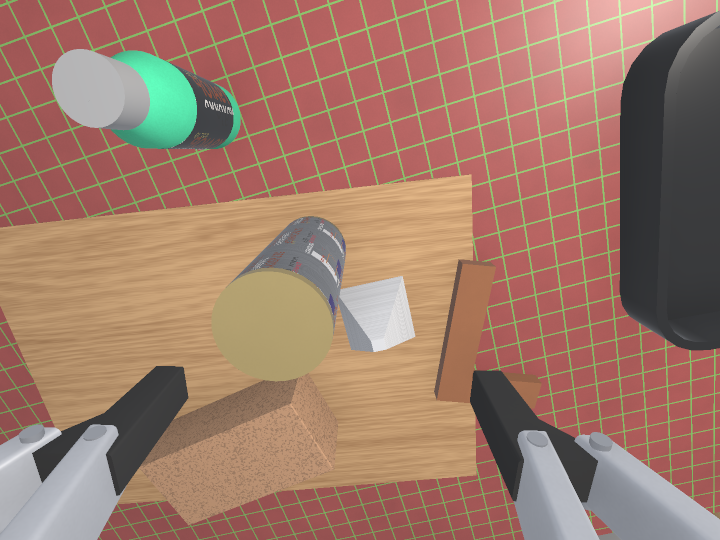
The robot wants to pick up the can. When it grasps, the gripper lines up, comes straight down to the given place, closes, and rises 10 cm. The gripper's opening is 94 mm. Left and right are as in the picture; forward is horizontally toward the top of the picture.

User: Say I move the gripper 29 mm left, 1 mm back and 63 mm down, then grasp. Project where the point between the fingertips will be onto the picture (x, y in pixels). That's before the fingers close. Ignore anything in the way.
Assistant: [280, 309]

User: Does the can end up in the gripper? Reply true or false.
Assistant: true

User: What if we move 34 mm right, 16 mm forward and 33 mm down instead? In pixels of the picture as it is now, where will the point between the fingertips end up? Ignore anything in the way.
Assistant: [419, 299]

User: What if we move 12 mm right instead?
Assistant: [365, 385]

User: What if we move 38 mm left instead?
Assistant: [214, 384]

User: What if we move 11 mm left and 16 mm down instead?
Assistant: [302, 358]

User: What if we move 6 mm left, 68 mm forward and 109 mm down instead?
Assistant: [331, 159]

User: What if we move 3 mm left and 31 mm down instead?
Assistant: [327, 338]

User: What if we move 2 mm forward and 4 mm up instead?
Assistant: [327, 386]

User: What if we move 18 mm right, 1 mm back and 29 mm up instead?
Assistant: [387, 458]
